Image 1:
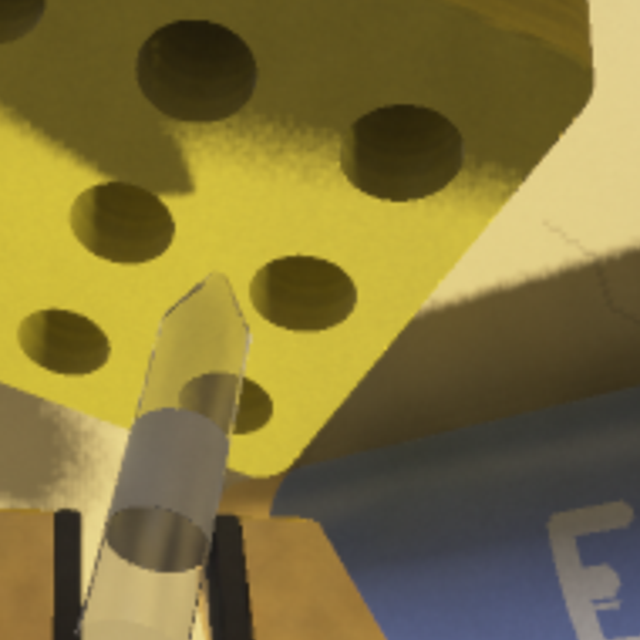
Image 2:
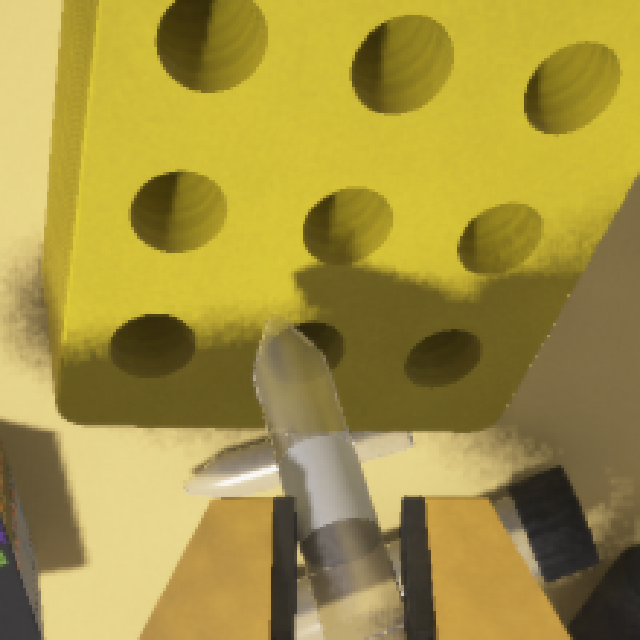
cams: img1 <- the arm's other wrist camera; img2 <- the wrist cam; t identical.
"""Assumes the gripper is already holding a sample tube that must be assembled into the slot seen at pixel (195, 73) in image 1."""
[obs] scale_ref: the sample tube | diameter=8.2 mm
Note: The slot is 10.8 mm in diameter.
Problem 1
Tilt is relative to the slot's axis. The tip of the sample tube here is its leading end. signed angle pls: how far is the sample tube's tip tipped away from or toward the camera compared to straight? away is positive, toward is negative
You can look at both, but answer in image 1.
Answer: +2°

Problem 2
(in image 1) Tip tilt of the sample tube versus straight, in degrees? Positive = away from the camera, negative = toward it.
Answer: +2°

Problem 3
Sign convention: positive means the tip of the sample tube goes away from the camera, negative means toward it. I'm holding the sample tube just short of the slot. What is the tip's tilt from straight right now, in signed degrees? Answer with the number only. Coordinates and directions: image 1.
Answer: 2

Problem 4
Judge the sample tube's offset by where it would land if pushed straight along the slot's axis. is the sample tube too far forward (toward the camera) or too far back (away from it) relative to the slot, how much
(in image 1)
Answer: too far back, 15.1 mm

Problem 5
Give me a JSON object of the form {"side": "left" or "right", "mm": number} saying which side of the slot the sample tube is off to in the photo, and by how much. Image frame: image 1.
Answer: {"side": "right", "mm": 6.0}
